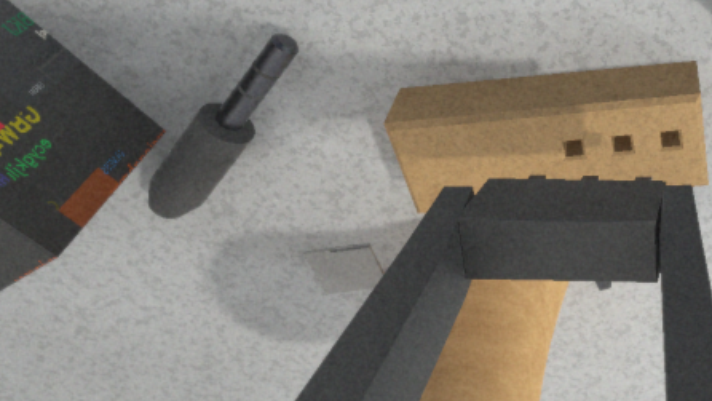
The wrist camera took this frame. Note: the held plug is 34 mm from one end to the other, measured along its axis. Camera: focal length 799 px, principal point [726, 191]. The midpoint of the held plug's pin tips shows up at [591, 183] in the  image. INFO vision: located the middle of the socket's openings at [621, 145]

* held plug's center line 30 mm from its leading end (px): [563, 241]
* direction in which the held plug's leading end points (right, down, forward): [0.03, -0.39, 0.92]
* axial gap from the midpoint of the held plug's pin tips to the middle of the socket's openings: 17.6 mm
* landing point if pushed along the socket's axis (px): [594, 140]
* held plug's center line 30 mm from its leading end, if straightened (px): [584, 273]
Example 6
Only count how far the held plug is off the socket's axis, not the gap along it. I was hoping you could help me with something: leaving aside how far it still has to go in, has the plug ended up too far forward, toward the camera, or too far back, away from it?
forward
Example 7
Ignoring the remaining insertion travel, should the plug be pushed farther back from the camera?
Yes.
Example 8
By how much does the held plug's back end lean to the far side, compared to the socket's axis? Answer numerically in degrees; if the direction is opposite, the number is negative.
-14
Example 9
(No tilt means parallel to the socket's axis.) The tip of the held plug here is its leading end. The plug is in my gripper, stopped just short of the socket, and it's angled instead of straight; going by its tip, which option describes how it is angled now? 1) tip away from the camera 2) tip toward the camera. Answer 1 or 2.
1
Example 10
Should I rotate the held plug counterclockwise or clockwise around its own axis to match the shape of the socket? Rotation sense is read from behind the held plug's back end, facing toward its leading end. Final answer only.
counterclockwise
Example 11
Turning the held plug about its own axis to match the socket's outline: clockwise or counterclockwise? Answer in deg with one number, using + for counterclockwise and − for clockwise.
4
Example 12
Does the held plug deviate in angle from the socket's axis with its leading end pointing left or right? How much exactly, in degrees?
right, 8°
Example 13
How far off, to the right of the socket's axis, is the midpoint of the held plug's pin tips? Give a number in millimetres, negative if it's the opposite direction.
-6.6
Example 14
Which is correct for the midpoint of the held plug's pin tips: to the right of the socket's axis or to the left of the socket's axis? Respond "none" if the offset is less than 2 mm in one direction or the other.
left
